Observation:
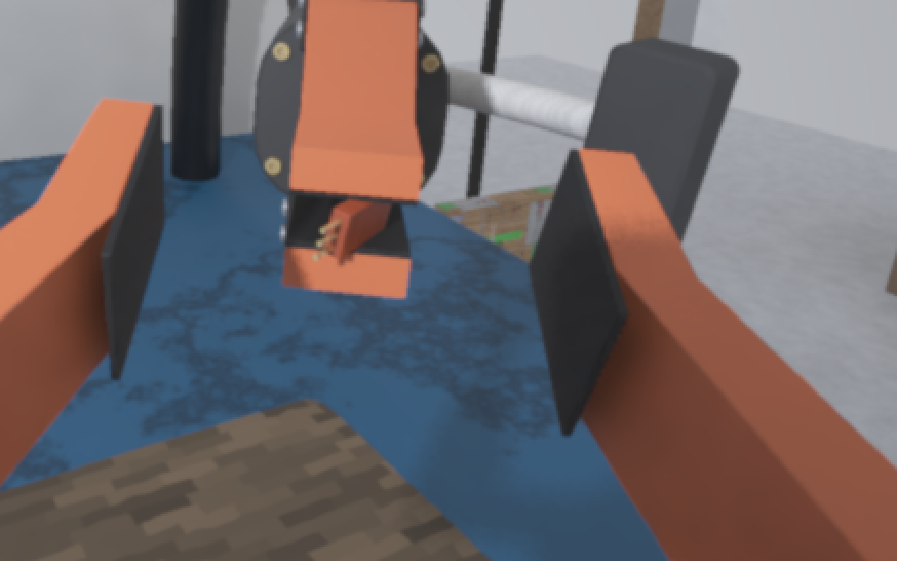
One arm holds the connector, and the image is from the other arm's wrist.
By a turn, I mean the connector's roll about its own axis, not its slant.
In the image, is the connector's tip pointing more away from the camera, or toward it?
Toward
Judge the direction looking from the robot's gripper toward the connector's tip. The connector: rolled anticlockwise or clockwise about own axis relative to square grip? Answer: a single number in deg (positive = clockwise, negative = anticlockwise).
-10
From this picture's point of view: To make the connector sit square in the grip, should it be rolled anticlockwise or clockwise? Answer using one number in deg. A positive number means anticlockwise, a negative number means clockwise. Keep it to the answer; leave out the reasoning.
10
